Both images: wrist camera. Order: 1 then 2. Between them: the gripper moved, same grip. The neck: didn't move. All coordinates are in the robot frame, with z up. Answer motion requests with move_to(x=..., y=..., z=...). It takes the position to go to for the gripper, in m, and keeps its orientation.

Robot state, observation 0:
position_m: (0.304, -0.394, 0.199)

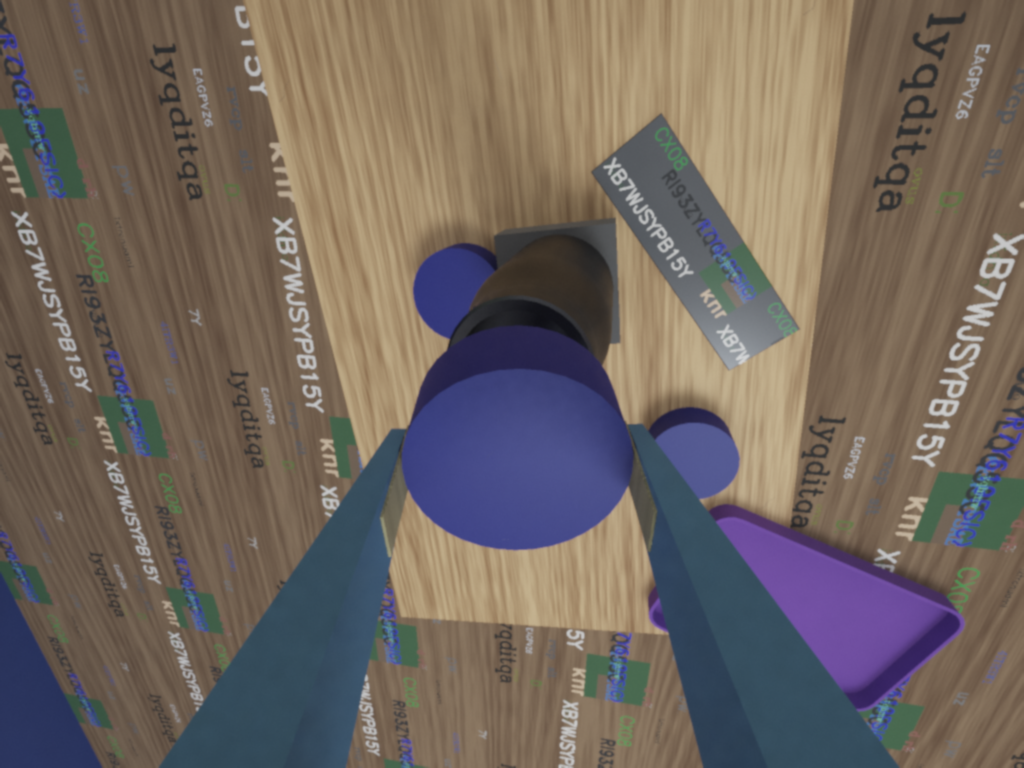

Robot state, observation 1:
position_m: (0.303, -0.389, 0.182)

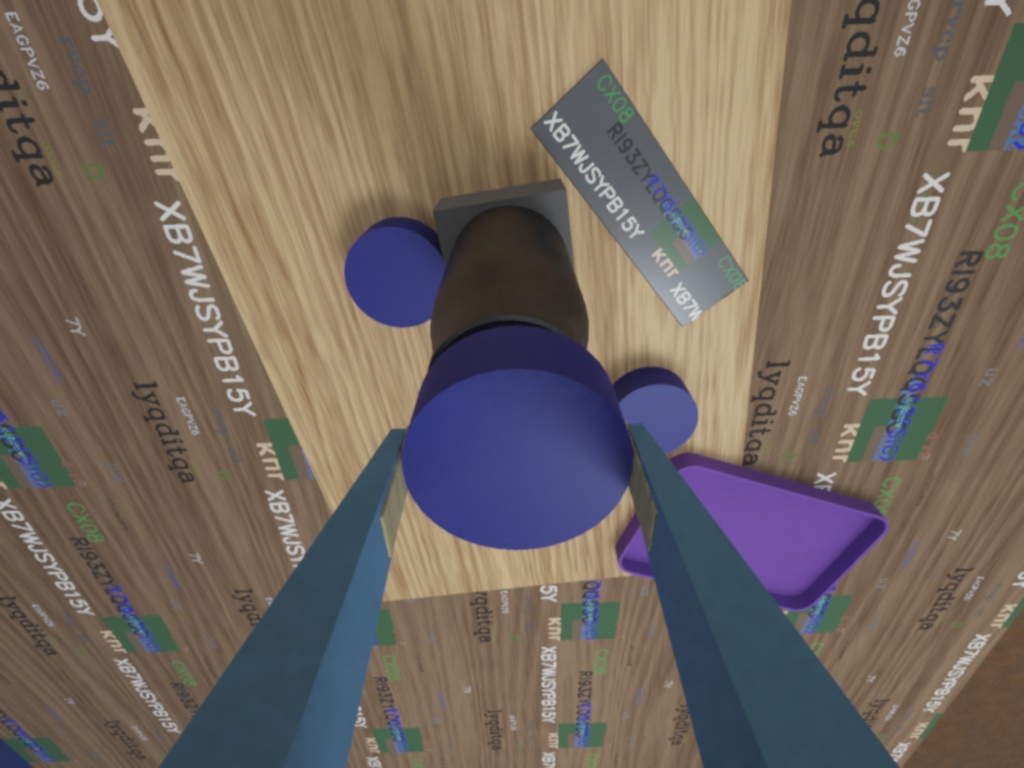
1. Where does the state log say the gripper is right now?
(0.303, -0.389, 0.182)
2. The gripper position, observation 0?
(0.304, -0.394, 0.199)
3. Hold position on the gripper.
move_to(x=0.303, y=-0.389, z=0.182)
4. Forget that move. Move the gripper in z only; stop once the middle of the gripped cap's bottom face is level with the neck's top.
move_to(x=0.303, y=-0.389, z=0.171)
